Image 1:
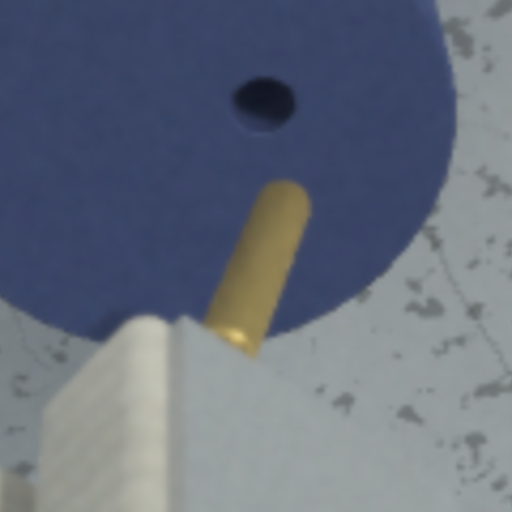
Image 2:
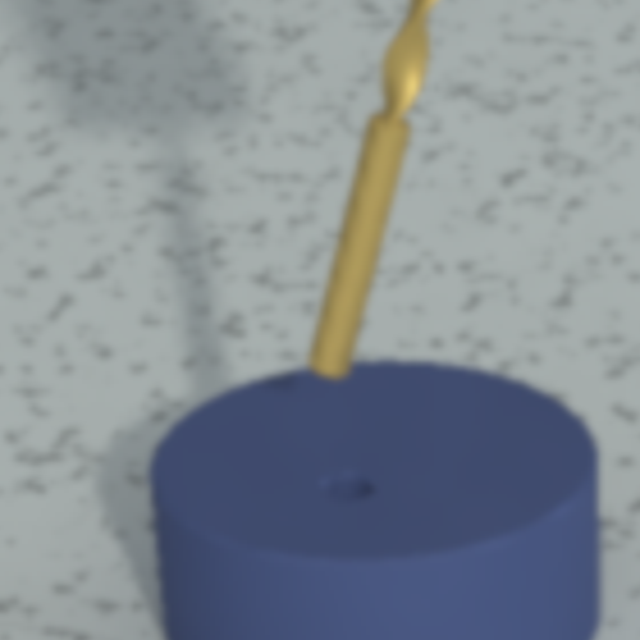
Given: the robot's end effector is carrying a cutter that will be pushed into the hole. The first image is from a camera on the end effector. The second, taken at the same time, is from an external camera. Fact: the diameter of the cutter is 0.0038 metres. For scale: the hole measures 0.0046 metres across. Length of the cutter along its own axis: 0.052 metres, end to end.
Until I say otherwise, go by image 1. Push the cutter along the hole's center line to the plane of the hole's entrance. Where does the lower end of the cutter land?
(274, 115)
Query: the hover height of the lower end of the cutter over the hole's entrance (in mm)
11.3 mm
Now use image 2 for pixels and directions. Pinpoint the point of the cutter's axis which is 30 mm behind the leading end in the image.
(410, 43)
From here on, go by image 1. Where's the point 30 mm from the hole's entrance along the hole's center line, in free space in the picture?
(288, 365)
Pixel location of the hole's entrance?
(263, 107)
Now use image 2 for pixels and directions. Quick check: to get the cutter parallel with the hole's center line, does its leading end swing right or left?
Right
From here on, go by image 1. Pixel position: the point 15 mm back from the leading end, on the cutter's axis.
(246, 297)
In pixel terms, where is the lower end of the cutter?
(283, 203)
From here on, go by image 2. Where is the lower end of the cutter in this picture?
(327, 370)
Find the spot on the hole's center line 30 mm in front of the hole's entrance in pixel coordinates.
(327, 165)
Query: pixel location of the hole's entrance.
(347, 486)
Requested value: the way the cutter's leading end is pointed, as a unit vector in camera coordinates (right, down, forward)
[-0.28, 0.81, 0.52]
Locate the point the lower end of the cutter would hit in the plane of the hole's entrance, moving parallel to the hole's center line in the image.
(334, 487)
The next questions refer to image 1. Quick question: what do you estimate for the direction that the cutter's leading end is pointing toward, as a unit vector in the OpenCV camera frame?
[0.20, -0.46, 0.86]
